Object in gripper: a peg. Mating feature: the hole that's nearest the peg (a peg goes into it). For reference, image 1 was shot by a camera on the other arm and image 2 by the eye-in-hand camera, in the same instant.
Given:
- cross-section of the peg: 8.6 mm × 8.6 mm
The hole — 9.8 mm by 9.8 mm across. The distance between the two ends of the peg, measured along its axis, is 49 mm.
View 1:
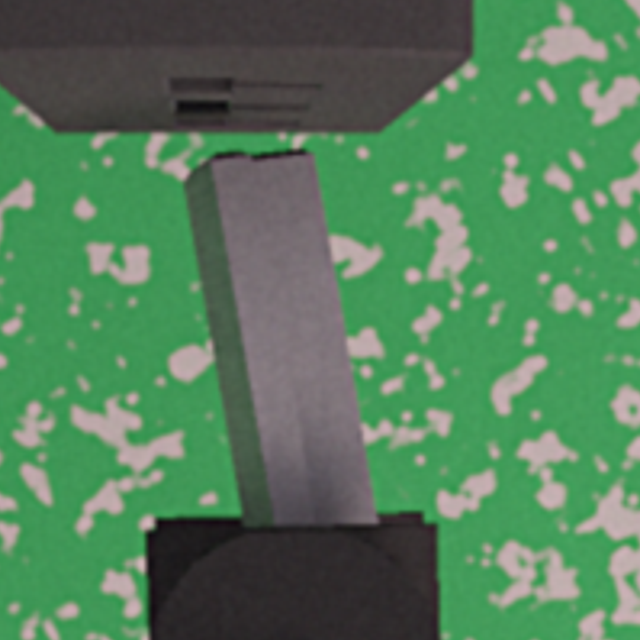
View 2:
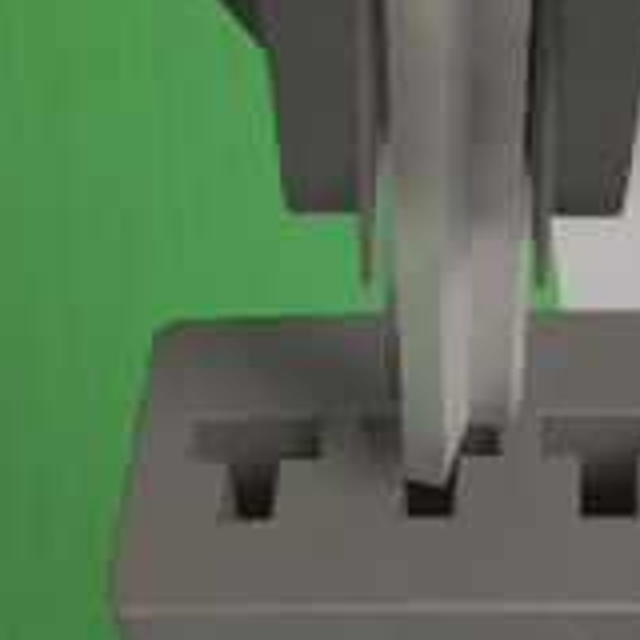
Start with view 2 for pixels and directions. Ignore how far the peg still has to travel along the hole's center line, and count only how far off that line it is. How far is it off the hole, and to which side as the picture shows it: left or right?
1 mm to the right
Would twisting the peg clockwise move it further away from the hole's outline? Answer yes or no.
Yes
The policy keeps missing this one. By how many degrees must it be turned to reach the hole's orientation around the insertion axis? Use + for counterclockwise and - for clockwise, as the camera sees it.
15°
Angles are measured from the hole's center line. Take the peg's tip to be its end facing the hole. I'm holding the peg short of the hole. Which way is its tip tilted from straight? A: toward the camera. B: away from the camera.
B
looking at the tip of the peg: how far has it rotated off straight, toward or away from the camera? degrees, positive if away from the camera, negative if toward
+10°
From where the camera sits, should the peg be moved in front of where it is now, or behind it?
behind
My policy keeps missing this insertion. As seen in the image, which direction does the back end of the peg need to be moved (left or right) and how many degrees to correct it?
Left, 3 degrees
